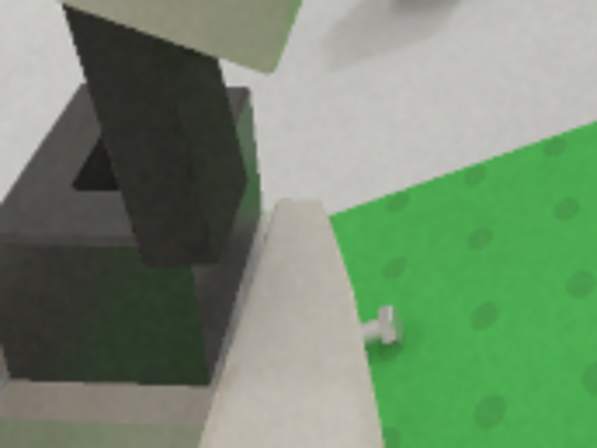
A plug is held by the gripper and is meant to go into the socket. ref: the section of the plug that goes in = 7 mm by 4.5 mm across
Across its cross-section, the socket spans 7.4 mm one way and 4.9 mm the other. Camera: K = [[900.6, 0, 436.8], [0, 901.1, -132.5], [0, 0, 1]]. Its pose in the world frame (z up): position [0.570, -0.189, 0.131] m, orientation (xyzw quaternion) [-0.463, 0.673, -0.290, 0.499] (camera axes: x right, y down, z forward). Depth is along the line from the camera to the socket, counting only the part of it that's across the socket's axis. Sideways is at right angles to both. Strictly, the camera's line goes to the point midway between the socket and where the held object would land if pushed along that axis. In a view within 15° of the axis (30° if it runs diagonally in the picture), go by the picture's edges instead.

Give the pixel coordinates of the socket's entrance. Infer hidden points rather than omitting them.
[127, 151]
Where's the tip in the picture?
[199, 223]
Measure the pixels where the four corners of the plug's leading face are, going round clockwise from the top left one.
[182, 183], [251, 180], [218, 269], [141, 271]
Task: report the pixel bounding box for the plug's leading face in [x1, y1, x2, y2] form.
[141, 180, 251, 271]
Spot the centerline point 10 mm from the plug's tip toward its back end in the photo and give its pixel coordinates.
[161, 85]
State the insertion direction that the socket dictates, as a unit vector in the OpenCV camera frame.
[0.01, 0.92, 0.38]
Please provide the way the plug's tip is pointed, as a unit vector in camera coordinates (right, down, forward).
[0.11, 0.92, 0.38]
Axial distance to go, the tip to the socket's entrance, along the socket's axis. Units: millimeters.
0.4 mm
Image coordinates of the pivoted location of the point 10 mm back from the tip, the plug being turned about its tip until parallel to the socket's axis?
[180, 84]
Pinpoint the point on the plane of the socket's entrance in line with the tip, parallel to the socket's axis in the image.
[200, 228]
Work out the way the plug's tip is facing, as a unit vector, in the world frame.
[0.05, 0.30, -0.95]
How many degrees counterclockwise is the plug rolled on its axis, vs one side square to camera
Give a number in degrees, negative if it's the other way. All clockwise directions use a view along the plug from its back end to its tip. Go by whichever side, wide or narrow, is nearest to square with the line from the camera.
-28
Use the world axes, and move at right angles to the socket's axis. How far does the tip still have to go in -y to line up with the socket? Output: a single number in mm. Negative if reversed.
-5.4
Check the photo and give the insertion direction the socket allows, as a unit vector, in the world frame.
[0.05, 0.39, -0.92]
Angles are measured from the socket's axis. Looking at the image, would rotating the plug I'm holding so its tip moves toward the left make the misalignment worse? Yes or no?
No
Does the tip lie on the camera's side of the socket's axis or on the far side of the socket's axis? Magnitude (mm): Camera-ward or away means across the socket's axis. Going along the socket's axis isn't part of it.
Camera's side, 8.8 mm
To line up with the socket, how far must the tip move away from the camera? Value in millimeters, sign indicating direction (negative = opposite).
8.8
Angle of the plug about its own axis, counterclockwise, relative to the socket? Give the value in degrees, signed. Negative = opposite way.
-2
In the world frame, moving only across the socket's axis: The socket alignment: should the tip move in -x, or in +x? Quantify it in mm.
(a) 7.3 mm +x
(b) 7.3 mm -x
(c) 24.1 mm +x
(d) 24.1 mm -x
a
